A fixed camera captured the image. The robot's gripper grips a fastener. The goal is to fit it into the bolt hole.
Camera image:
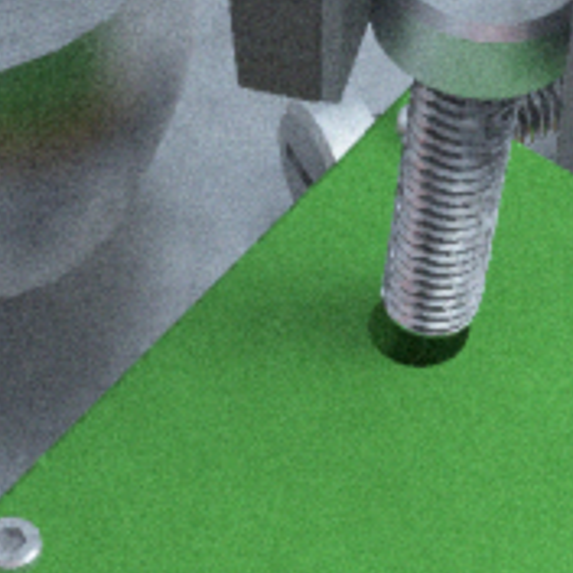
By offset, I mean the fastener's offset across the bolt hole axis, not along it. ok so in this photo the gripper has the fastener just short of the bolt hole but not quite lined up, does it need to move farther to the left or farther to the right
farther to the left

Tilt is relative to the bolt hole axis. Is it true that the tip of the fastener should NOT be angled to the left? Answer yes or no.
yes

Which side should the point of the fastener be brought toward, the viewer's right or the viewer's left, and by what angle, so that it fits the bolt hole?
The viewer's right, 4°
